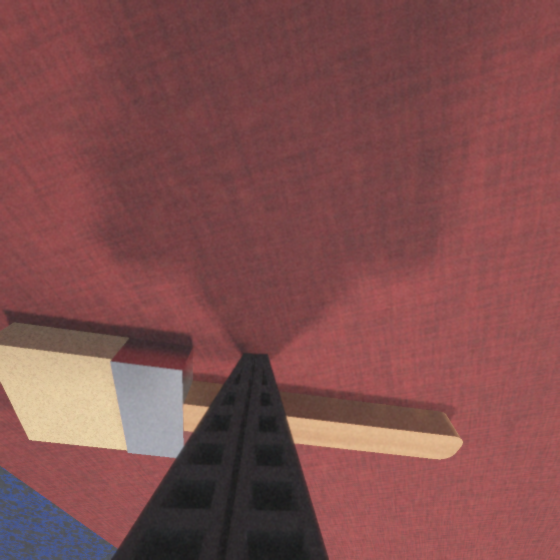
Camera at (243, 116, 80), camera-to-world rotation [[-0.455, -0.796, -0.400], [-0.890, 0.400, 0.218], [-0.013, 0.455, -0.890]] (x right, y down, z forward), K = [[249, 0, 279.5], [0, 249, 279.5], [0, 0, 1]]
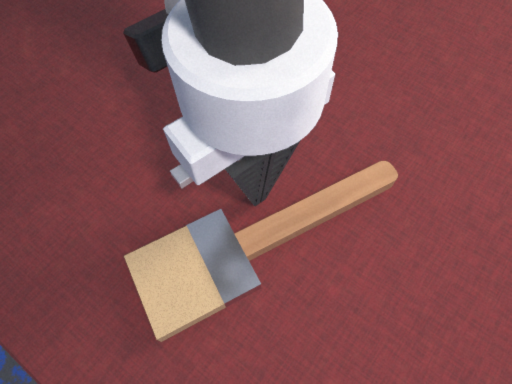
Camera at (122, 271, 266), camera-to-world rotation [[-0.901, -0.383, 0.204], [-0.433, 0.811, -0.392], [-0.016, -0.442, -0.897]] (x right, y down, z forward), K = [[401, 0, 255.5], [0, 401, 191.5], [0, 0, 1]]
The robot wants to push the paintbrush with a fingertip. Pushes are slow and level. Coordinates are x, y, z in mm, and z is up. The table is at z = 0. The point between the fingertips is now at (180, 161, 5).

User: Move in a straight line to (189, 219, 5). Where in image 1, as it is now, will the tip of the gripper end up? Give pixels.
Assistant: (131, 393)

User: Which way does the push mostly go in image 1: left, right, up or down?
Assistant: left

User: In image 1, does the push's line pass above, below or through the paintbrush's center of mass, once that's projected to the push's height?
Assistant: Above it

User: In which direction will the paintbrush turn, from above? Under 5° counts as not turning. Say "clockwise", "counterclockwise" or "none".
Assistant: counterclockwise
